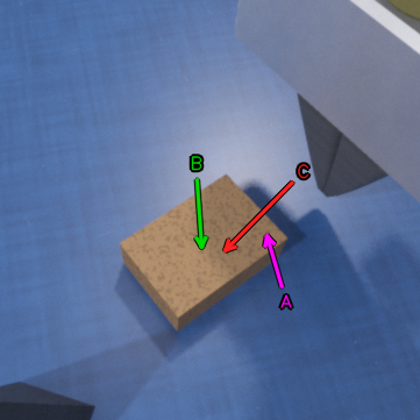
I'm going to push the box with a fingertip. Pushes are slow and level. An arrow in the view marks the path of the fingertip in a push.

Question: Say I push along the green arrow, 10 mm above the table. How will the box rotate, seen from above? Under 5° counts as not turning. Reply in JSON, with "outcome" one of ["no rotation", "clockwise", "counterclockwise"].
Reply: {"outcome": "clockwise"}
